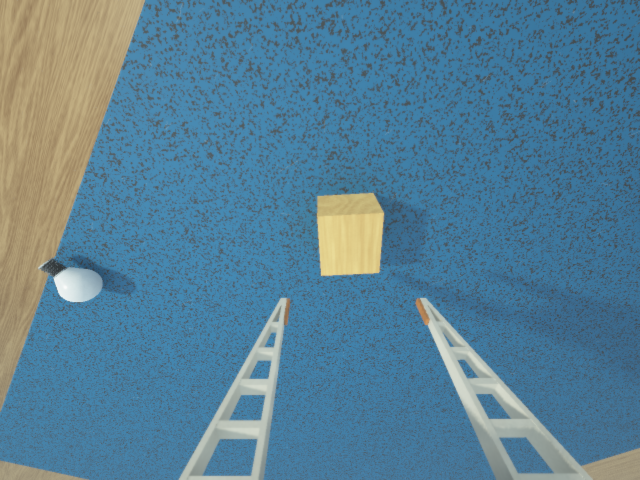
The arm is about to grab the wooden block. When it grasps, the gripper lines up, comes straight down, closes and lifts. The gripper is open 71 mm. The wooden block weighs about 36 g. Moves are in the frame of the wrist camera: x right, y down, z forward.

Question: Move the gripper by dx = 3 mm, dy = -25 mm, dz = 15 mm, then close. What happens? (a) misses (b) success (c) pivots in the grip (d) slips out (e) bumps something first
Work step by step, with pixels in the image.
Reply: Open fingertips: [297, 254] and [411, 254]
Their height above the table: 41 mm
Way in: clear.
Between the pads: nothing. They close 7 mm short of it.
Answer: a

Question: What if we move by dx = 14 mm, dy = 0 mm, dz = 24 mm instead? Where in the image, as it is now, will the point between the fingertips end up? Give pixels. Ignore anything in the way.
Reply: [369, 292]

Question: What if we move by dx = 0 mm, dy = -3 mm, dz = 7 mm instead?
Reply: [351, 293]

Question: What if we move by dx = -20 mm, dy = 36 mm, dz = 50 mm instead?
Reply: [318, 331]

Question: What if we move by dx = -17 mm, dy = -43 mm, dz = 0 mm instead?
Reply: [323, 223]

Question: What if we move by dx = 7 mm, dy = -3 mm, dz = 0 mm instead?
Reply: [365, 294]

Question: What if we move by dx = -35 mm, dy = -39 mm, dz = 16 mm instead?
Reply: [294, 232]

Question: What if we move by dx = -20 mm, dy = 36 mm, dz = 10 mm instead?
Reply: [317, 355]

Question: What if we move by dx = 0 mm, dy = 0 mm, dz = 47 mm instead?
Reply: [344, 285]
